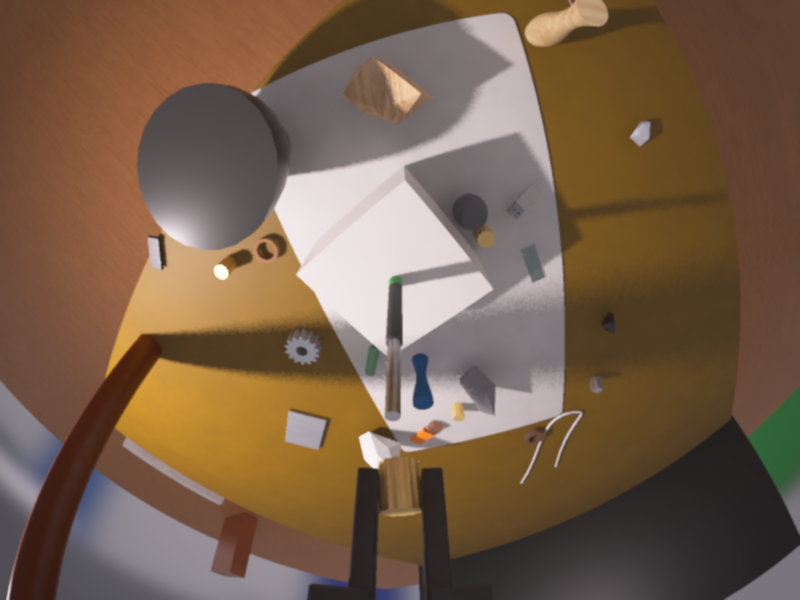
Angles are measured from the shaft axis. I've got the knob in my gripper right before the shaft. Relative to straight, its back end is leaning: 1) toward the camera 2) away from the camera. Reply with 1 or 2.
2
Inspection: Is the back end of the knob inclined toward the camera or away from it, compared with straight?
The back end is inclined 9° away from the camera.
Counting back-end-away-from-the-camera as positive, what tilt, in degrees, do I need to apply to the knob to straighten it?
-9 degrees
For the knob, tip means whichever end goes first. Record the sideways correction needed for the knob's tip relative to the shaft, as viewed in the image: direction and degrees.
Right, 4°
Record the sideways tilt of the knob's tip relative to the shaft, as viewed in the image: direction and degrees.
Left, 4°
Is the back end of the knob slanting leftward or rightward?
It slants rightward.
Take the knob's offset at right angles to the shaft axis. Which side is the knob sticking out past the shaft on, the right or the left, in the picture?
right
